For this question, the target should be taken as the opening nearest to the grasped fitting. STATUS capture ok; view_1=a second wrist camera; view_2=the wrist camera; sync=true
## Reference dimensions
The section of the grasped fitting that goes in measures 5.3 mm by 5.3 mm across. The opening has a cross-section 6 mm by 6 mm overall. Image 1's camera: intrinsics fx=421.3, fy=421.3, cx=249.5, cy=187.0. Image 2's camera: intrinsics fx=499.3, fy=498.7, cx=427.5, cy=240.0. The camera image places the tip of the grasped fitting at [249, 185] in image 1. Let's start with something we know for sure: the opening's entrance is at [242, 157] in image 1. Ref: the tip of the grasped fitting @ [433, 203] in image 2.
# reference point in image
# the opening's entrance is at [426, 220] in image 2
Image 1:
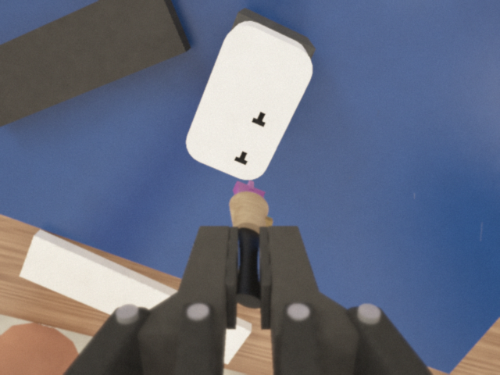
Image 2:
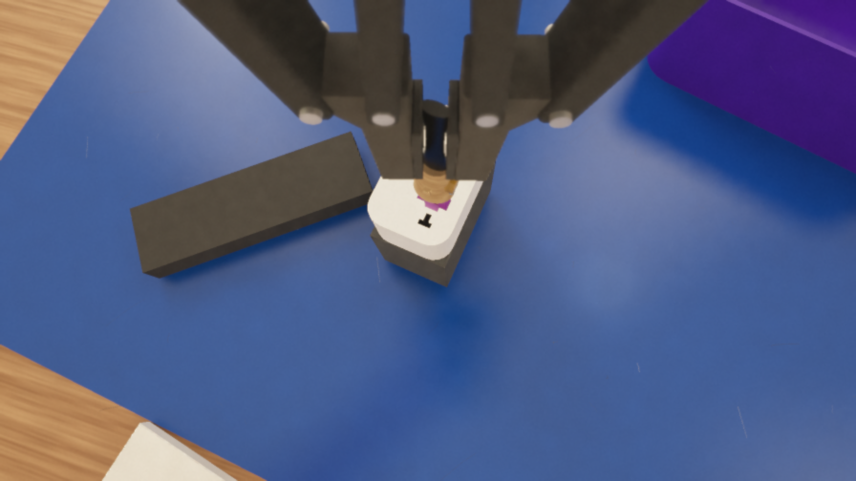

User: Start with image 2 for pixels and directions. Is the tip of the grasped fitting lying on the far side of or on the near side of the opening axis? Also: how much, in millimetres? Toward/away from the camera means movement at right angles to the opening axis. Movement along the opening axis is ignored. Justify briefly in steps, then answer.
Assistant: Image 2: tip at [433, 203], opening at [426, 220]
Image 1: tip at [249, 185], opening at [242, 157]
Let g be the gap along the axis, d the offset away from image 2's camera, and s the offset to the right in image 2
s ≈ 4.0 mm
In image 2 it looks 5.5 mm out along the axis: 0.31 g + 0.95 d - 0.03 s = 5.5
In image 1 it looks 10.8 mm out along the axis: 0.37 g - 0.87 d - 0.32 s = 10.8
Solving: g = 26.3 mm, d = -2.7 mm
Answer: near side, 2.7 mm

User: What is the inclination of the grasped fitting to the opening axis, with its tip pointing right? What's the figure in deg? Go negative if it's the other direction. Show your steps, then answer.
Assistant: Tip at [433, 203]
50 mm back along its center line: [434, 144]
If it were straight, that would be at [425, 143]
The difference has a component of 8.8 px right
At about 3.6 px/mm, that's 8.8 / 3.6 = 2.4 mm
Its rear end leans asin(2.4 / 50) = 3° that way, so its tip points left
Answer: -3

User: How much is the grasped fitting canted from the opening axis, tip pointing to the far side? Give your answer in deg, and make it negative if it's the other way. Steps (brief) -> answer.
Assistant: If it were straight, the grasped fitting would be seen about 20° from end-on
It's seen about 19° from end-on
Its rear end leans 20 - 19 = 1° to the near side, so its tip points to the far side
Answer: +1
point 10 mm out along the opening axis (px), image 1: [240, 165]
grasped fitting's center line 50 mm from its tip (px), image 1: [248, 257]
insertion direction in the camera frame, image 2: [0.06, 0.26, 0.96]
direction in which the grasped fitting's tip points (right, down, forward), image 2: [0.01, 0.26, 0.97]
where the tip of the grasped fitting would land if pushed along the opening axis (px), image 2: [436, 224]
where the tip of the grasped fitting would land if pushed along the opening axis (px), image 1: [252, 161]

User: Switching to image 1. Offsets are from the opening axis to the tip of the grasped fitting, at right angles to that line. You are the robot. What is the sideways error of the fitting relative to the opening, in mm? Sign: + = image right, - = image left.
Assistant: +4.7 mm
